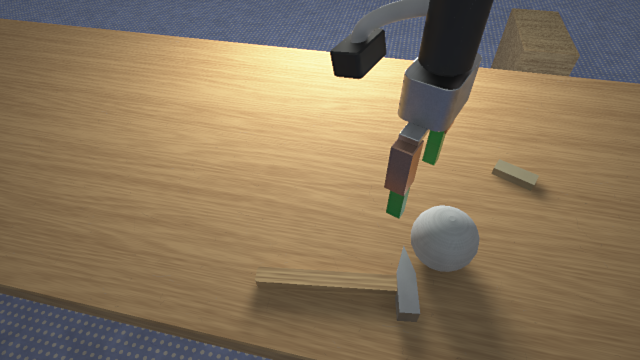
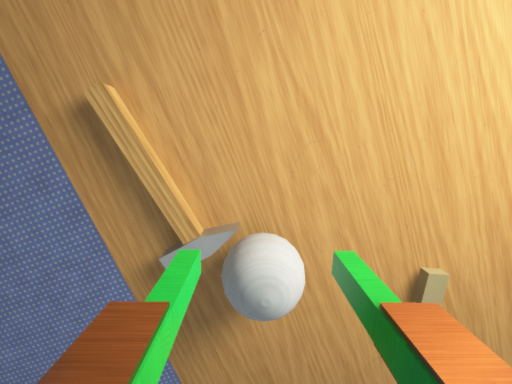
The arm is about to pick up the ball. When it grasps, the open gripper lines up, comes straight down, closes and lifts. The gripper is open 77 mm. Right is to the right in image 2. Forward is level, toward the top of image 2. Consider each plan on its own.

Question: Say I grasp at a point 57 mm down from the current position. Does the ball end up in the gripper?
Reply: No

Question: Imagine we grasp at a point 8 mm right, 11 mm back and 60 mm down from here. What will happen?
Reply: It slips out as the fingers close.

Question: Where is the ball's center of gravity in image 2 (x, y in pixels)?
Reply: (263, 274)

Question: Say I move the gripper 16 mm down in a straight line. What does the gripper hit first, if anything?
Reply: Nothing
